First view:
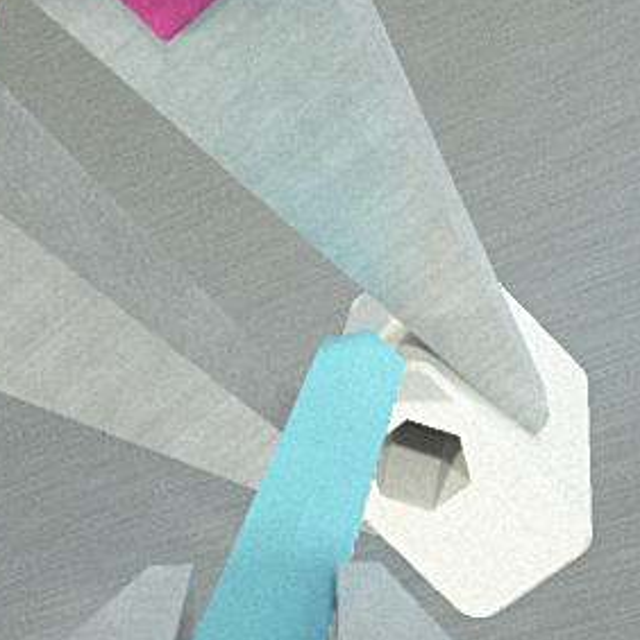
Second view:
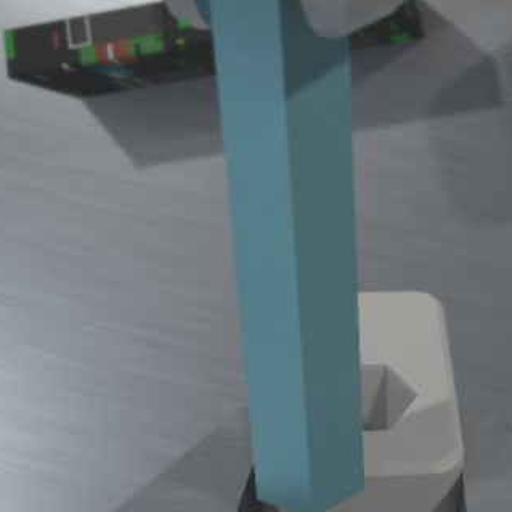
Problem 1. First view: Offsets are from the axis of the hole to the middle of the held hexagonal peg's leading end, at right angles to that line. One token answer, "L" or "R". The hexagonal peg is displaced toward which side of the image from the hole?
L
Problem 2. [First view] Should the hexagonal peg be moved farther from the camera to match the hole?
Yes
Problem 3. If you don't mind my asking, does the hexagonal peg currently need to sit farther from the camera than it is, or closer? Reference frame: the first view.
farther
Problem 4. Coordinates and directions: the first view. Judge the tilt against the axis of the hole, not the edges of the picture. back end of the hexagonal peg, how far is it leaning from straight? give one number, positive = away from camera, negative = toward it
-2°
